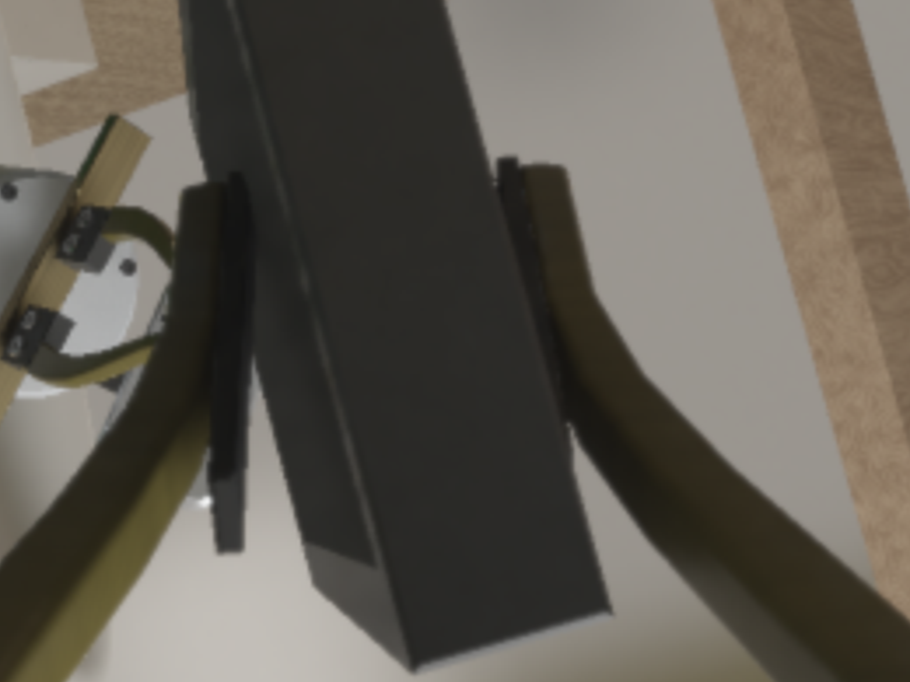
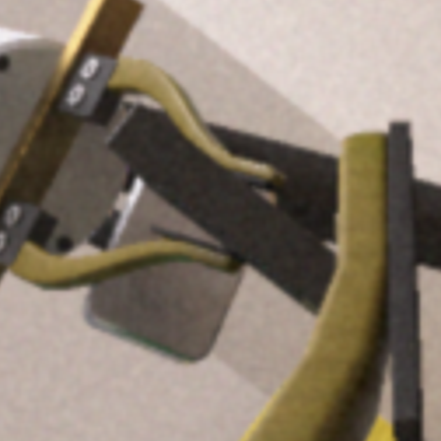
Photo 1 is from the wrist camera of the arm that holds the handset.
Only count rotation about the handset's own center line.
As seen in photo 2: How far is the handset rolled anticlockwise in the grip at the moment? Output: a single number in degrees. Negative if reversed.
-12
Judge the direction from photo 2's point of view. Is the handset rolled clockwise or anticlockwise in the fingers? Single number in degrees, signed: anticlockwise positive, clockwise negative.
-12
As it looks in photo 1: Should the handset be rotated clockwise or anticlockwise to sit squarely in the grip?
Clockwise
